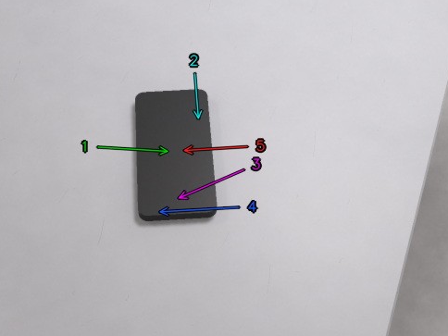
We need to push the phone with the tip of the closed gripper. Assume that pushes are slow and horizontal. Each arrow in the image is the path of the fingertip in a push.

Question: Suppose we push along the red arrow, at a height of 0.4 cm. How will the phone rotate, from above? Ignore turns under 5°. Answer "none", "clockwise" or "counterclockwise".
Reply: none
